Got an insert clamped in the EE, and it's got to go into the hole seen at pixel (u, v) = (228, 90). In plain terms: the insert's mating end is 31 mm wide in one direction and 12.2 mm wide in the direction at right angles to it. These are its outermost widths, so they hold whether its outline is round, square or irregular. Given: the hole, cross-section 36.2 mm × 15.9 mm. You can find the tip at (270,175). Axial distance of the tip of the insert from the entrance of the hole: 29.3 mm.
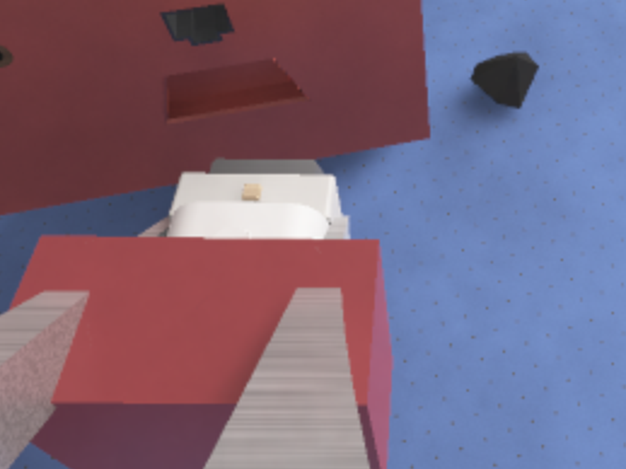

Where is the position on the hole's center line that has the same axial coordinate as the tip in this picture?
(232,185)

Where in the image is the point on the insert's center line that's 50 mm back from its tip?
(227,385)

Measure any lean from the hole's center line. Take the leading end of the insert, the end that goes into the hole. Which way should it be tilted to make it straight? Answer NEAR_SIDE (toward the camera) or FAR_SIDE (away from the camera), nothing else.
NEAR_SIDE

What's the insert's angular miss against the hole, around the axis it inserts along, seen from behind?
3 degrees clockwise

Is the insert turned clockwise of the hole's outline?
Yes.

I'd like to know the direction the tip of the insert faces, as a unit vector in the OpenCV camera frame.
[0.00, -0.79, 0.61]

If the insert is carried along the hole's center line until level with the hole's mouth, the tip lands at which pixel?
(262,81)

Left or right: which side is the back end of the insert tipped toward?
Left

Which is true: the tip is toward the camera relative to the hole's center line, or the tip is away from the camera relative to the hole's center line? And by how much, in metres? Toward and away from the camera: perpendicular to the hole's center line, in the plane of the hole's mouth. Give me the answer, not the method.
Toward, 0.0034 m

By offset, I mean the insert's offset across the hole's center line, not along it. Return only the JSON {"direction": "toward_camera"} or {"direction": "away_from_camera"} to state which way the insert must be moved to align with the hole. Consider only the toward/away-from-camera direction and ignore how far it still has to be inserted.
{"direction": "away_from_camera"}
